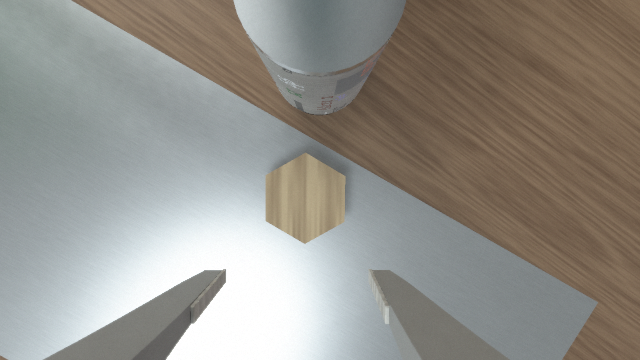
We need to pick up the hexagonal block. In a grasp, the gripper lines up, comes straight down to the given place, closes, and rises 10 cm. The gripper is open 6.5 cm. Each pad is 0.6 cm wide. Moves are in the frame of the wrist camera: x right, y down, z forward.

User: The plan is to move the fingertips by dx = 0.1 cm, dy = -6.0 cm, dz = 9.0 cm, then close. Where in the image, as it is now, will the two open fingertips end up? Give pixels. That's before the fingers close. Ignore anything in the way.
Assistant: (262, 157) and (351, 158)

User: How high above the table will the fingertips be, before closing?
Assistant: 0.6 cm

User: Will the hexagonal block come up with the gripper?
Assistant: No.

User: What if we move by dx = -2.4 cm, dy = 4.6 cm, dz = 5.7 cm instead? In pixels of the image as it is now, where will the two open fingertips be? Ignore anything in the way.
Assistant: (213, 322) and (317, 322)
